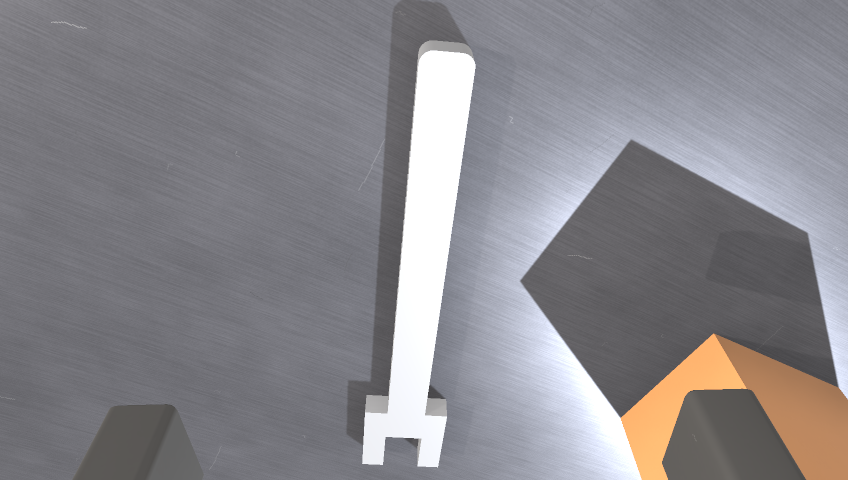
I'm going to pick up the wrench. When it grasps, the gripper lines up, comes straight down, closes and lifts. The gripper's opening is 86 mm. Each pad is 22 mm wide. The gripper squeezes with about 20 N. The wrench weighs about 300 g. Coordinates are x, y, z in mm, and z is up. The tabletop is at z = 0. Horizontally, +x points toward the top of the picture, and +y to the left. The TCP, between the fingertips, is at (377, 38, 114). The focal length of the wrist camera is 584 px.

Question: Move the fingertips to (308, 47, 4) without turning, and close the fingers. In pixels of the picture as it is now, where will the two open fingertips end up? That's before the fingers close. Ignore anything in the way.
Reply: (293, 312) and (507, 307)

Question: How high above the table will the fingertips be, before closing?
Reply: 4 mm

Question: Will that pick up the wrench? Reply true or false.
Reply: true
